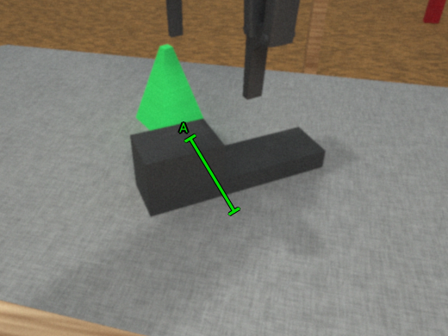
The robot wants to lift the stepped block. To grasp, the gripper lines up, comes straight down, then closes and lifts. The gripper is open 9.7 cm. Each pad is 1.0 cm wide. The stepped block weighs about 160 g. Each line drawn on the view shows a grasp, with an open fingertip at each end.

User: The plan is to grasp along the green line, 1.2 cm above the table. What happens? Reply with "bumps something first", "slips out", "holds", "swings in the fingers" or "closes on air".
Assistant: holds
